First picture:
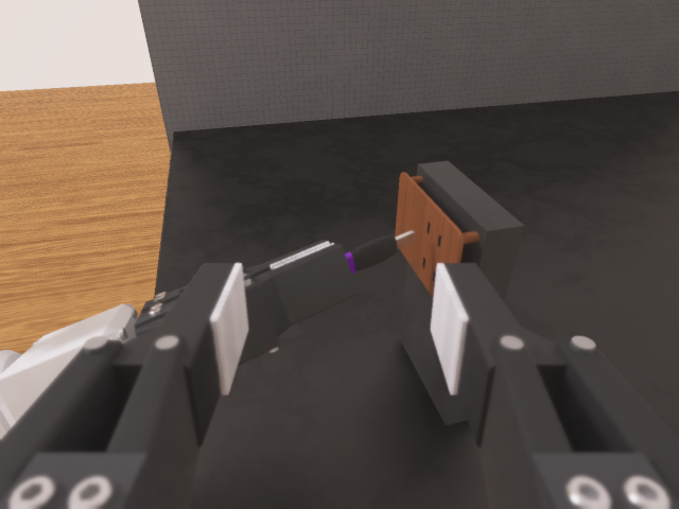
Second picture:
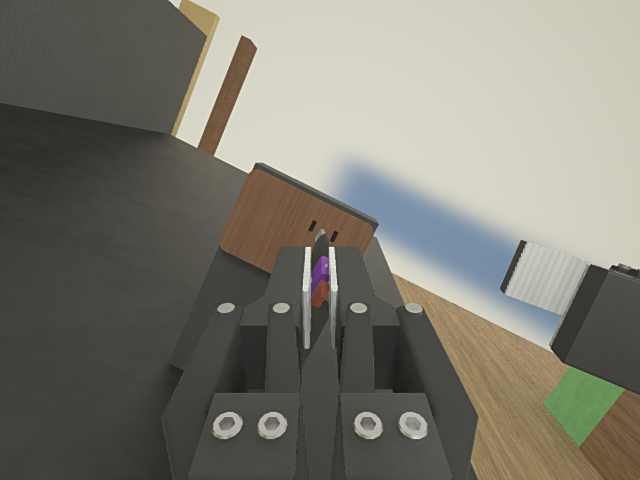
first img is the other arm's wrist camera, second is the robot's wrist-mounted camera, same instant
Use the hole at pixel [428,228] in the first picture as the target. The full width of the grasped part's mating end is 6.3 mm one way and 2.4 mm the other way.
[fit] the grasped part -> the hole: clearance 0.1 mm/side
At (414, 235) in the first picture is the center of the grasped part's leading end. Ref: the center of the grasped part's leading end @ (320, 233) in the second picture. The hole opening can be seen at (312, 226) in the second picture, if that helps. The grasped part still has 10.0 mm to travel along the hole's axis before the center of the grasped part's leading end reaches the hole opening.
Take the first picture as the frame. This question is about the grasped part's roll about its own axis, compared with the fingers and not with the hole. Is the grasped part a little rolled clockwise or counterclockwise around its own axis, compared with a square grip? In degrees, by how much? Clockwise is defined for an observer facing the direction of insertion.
27 degrees clockwise

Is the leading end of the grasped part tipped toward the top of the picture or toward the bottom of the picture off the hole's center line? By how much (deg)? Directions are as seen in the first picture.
14 degrees up

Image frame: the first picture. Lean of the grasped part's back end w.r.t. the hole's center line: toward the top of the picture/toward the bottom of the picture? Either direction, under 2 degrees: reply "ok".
Down

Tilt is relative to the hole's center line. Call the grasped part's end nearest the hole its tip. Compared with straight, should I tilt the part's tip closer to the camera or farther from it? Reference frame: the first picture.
Closer to the camera.

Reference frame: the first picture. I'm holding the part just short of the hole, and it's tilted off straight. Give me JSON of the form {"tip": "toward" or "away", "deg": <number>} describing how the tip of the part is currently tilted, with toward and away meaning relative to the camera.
{"tip": "away", "deg": 2}

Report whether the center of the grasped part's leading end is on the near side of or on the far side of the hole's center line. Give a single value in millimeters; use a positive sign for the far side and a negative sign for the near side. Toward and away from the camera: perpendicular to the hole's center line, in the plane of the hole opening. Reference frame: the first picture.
-4.3

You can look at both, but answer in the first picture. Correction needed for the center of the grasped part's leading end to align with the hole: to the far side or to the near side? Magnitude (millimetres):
4.3 mm to the far side

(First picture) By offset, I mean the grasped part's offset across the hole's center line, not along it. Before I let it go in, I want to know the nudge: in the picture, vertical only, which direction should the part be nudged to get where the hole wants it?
Up

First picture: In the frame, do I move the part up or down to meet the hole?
up
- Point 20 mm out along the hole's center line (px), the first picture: (391, 233)
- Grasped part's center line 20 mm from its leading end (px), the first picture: (379, 250)
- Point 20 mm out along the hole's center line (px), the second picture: (308, 233)
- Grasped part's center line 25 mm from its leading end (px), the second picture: (320, 256)
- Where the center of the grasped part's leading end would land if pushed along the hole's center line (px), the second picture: (321, 230)
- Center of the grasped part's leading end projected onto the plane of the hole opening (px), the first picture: (432, 232)
